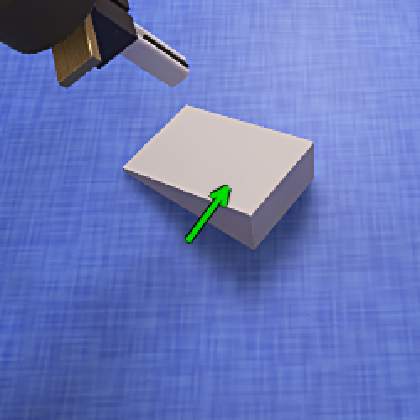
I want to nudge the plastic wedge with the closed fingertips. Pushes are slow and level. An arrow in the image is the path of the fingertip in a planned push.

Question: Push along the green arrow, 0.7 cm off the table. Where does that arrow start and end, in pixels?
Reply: From (188, 239) to (226, 189)

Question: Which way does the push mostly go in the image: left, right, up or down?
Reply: up

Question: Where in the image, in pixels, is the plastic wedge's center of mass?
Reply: (235, 173)

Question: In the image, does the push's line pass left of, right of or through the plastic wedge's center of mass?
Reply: Through it

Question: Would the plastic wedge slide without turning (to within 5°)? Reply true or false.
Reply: true
